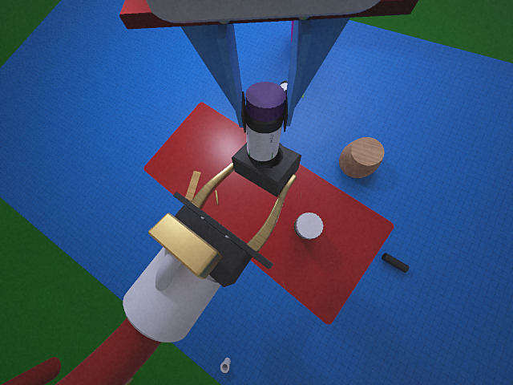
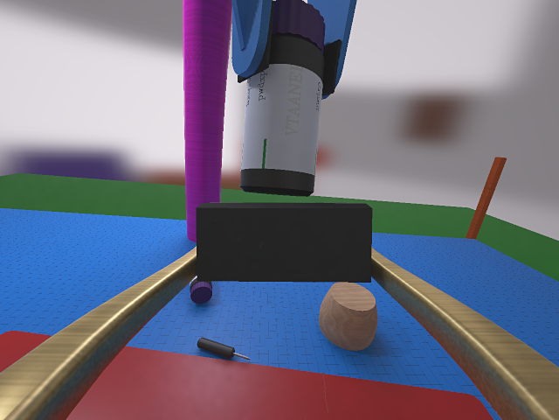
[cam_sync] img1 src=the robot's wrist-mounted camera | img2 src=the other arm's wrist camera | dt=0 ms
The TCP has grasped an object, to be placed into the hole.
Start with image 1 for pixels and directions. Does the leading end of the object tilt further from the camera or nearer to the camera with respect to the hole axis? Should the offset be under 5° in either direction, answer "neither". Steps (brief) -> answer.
If it were straight, the object would be seen about 41° from end-on
It's seen about 38° from end-on
Its tail end leans 41 - 38 = 3° nearer to the camera, so its leading end points further from the camera
Final answer: neither
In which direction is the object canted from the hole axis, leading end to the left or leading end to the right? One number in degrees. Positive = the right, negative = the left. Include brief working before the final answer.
Leading end at [262, 153]
50 mm back along its center line: [264, 116]
If it were straight, that would be at [261, 114]
The difference has a component of 3.5 px to the right
At about 1.19 px/mm, that's 3.5 / 1.19 = 2.9 mm
Its tail end leans asin(2.9 / 50) = 3° that way, so its leading end points to the left
Final answer: -3
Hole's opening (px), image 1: [266, 155]
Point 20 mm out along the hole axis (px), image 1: [266, 141]
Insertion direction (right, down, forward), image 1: [0.05, 0.49, 0.87]
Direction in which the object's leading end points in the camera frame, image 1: [-0.01, 0.45, 0.89]
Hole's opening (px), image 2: [282, 202]
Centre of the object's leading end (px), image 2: [276, 194]
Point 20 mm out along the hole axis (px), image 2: [282, 157]
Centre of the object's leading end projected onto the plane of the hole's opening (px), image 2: [276, 202]
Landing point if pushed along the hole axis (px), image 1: [262, 156]
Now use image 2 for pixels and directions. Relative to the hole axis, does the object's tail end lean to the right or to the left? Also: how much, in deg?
Right, 4°
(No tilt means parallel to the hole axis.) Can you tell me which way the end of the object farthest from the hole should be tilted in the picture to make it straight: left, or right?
Left
